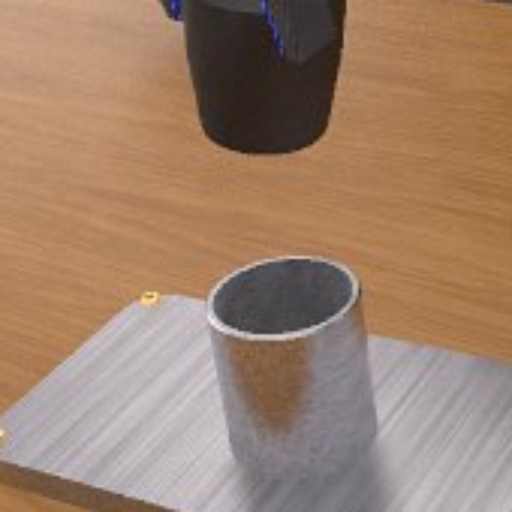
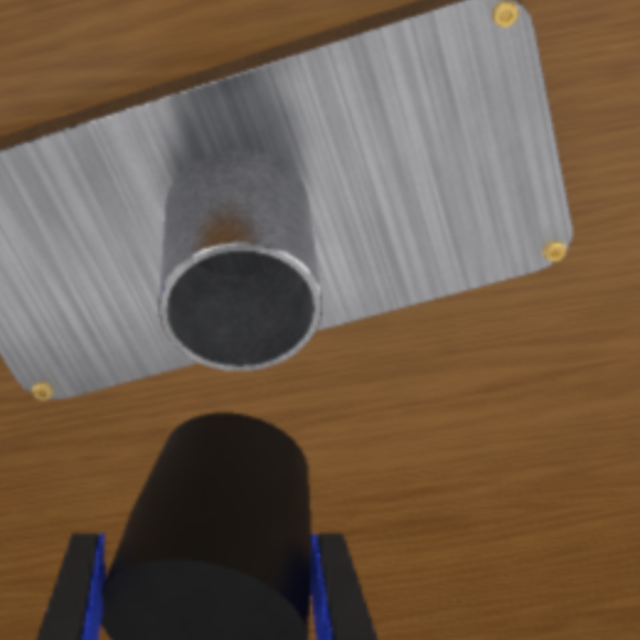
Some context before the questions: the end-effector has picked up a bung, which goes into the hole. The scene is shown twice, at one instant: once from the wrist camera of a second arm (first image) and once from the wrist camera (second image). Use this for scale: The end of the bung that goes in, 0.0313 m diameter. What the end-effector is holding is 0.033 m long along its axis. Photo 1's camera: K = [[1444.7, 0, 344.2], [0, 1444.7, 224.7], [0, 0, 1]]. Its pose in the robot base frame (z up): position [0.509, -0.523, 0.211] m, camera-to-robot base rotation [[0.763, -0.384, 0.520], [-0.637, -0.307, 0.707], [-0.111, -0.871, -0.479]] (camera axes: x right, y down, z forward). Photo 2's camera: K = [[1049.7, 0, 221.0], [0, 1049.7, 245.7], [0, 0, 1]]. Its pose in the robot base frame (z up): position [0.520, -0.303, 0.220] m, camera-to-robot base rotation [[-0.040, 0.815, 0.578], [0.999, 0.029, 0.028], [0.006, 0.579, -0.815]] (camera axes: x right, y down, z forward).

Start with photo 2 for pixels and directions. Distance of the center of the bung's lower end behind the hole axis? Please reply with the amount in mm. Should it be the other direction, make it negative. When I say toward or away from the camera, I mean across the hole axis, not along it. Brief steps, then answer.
Photo 2: leading end at [235, 464], hole at [240, 310]
Photo 1: leading end at [264, 121], hole at [282, 295]
Let g be the gap along the axis, d the offset away from photo 2's camera, and s the offset to the right in photo 2
s ≈ -1.8 mm
In photo 2 it looks 27.5 mm out along the axis: 0.63 g + 0.78 d + 0.01 s = 27.5
In photo 1 it looks 1.9 mm across the axis (right is positive): 0.8 d - 0.6 s = 1.9
Solving: g = 42.4 mm, d = 1.0 mm
Final answer: 1.0
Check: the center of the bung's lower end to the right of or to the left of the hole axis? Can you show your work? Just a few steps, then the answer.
Leading end at [235, 464], hole at [240, 310]
Gap along the axis ≈ 42.7 mm
Pushed straight in, it lands at [232, 314]
Its miss has a component of 8.6 px to the left
Scale that way ≈ 4.71 px/mm
Offset = 8.6 / 4.71 = 1.8 mm
Final answer: Left
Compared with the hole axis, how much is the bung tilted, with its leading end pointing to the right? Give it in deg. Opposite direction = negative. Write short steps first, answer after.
Leading end at [235, 464]
30 mm back along its center line: [205, 609]
If it were straight, that would be at [238, 608]
The difference has a component of 33.7 px to the left
At about 6.38 px/mm, that's 33.7 / 6.38 = 5.3 mm
Its back end leans asin(5.3 / 30) = 10° that way, so its leading end points to the right
Final answer: 10
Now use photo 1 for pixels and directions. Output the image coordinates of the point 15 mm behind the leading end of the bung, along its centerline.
[264, 57]
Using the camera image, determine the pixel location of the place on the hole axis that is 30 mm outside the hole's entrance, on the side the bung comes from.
[264, 175]
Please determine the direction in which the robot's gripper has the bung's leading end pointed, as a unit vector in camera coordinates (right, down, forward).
[-0.03, 0.82, 0.58]
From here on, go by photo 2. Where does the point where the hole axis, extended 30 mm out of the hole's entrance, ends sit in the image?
[243, 410]
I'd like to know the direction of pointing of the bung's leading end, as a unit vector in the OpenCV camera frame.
[0.17, -0.59, 0.79]
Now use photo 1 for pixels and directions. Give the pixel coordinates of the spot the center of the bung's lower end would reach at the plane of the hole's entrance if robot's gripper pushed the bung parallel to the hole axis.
[291, 295]
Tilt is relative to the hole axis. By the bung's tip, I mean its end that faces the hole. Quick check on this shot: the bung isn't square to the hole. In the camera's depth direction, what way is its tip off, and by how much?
Away from the camera, 7°
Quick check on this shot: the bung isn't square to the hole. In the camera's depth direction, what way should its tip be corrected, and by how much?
Toward the camera, 7°
